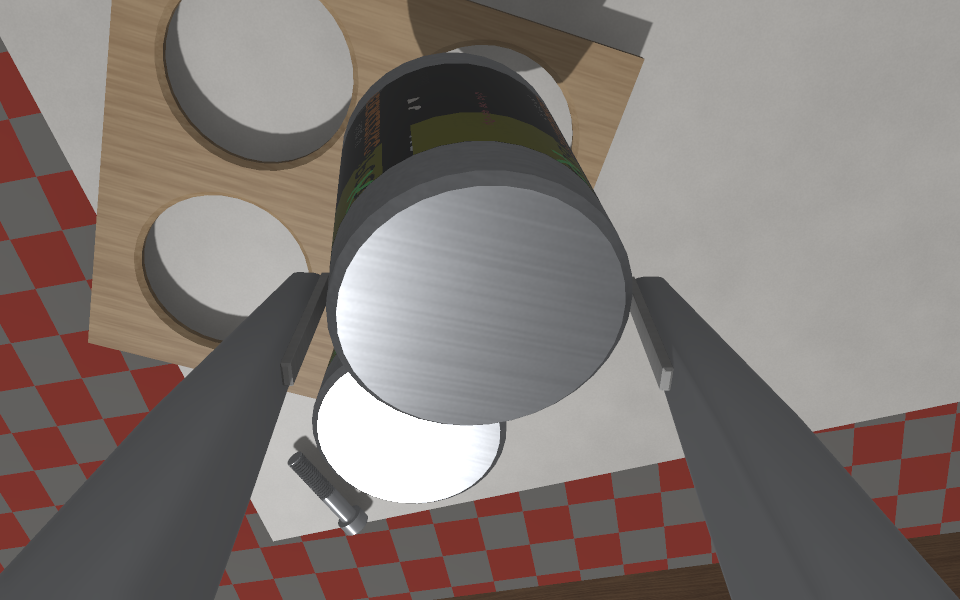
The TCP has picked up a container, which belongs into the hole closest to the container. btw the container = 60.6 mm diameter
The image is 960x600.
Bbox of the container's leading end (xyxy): [349, 59, 549, 246]
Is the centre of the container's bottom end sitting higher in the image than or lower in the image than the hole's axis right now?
Higher
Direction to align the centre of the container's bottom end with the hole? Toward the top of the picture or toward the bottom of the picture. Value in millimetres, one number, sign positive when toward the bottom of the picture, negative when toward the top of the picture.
7.1
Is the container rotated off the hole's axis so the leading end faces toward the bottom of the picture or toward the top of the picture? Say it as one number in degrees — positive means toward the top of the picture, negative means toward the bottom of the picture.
7
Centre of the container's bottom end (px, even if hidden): [450, 159]
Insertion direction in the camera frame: [0.00, -0.46, 0.89]
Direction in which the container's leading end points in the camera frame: [-0.11, -0.56, 0.82]
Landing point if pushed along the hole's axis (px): [456, 120]
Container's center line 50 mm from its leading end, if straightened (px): [442, 224]
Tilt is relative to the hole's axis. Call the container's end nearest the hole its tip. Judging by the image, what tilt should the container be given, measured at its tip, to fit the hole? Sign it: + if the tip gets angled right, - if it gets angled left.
7°
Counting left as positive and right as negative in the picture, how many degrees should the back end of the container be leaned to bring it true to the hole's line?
7°
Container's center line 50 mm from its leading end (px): [469, 247]
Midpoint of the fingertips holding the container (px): [477, 283]
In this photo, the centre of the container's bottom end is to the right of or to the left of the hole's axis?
Left
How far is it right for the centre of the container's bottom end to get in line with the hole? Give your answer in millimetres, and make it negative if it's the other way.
8.9
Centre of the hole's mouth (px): [482, 141]
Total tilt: 10°
